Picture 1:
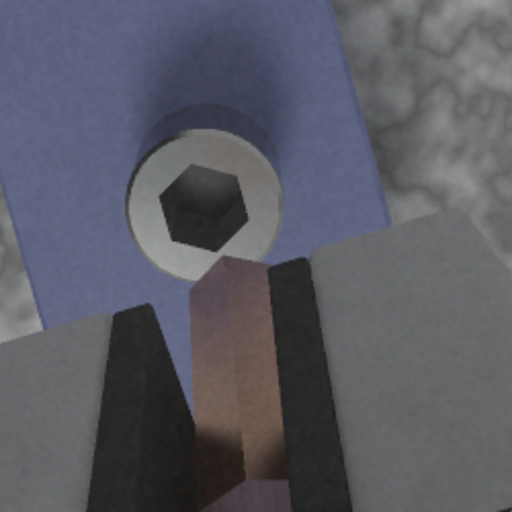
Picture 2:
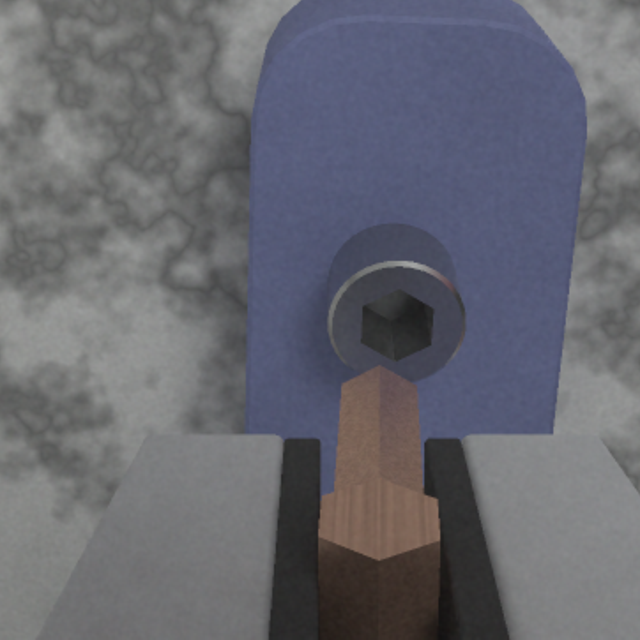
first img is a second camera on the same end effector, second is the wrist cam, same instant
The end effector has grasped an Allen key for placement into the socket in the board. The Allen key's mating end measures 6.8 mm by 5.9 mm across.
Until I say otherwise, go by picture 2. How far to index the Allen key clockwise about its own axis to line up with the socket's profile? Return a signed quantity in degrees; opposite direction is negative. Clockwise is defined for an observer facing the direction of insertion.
2
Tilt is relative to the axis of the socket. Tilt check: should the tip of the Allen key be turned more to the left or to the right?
left
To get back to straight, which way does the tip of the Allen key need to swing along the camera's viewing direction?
Toward the camera
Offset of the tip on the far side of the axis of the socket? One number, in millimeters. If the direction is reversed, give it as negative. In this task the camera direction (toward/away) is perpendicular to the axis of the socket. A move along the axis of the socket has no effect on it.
-2
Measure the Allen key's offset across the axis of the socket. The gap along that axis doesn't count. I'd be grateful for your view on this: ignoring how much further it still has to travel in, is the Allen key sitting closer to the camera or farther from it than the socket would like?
closer
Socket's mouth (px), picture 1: [203, 208]
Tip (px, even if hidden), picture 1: [237, 297]
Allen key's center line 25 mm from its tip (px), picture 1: [262, 502]
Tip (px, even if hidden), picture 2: [379, 401]
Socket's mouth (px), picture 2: [397, 325]
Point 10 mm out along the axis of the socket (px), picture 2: [403, 382]
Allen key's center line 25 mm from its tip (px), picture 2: [377, 615]
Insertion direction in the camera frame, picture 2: [0.00, -0.30, 0.95]
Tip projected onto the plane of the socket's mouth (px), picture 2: [372, 307]
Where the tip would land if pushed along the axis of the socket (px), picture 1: [238, 222]
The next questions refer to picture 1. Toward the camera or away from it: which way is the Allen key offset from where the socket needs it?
Away
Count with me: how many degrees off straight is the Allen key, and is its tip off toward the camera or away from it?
2 degrees, toward the camera.
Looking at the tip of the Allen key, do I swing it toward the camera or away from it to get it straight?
Away
